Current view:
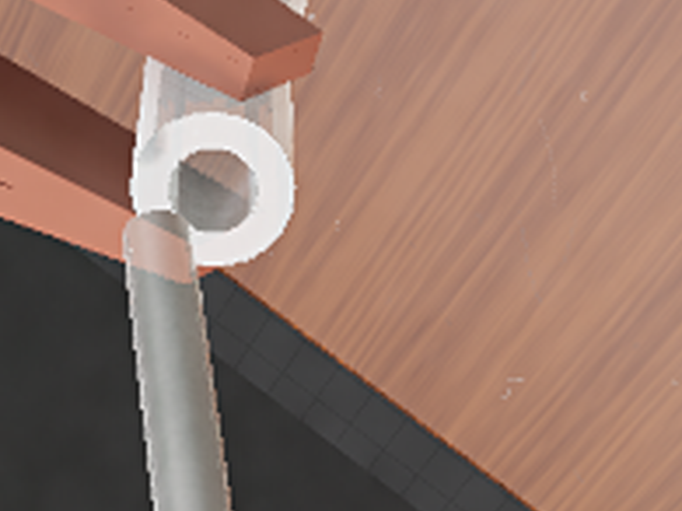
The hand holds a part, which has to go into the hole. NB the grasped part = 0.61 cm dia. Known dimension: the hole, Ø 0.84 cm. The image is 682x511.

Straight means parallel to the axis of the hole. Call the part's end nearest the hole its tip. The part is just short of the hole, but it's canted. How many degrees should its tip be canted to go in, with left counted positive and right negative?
-9°

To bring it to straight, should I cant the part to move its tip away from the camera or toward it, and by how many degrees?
Tip away from the camera, 18°

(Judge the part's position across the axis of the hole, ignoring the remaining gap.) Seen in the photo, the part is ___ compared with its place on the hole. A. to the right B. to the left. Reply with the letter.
B

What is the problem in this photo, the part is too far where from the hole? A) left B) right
A

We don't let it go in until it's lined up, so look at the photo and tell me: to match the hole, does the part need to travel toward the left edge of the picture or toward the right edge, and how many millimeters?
Toward the right edge, 4.8 mm
